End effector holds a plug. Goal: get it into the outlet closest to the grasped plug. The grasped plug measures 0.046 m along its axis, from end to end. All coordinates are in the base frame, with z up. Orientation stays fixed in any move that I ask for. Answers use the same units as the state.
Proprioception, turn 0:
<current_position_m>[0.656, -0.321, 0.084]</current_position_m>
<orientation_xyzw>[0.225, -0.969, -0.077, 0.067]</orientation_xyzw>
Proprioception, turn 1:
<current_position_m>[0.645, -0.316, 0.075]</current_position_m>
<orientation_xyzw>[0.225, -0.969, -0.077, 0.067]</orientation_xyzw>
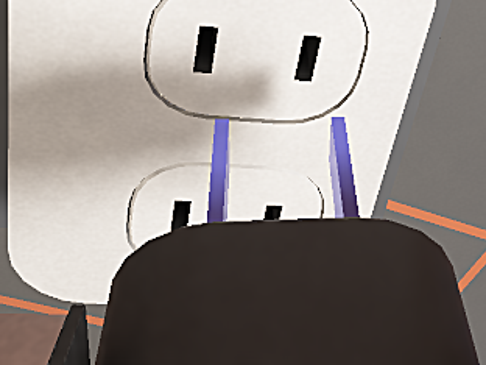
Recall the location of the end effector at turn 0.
[0.656, -0.321, 0.084]
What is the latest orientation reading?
[0.225, -0.969, -0.077, 0.067]
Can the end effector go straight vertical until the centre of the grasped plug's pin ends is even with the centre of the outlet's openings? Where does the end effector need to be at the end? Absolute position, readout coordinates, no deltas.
[0.645, -0.316, 0.064]
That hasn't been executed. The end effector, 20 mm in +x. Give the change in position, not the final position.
[0.020, 0.000, 0.000]
